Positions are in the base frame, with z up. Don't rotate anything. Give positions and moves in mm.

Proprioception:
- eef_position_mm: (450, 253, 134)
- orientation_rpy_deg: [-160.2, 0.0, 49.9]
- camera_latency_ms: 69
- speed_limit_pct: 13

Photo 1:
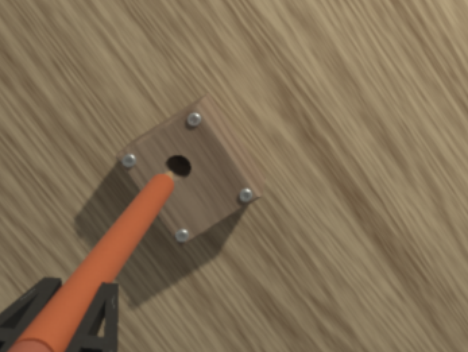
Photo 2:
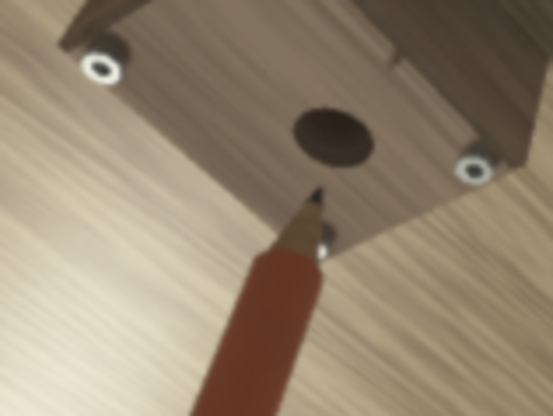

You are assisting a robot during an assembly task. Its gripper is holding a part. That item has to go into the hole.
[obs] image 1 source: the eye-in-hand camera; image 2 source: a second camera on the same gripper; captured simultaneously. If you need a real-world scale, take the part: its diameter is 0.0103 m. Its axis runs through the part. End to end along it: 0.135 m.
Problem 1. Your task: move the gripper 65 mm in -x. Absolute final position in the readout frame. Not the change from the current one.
(385, 253, 134)
